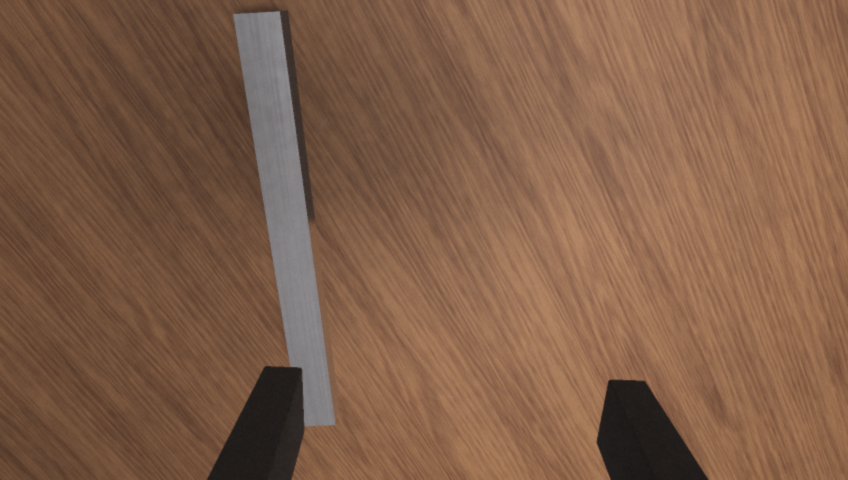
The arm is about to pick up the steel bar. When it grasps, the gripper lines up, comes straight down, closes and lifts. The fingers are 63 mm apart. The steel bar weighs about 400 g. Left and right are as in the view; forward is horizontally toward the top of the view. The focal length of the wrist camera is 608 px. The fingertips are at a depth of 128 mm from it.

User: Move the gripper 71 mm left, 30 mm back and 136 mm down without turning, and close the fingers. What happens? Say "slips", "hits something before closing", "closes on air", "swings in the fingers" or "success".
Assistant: closes on air

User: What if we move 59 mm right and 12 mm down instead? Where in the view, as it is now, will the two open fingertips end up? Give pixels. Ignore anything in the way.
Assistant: (570, 367) and (842, 377)
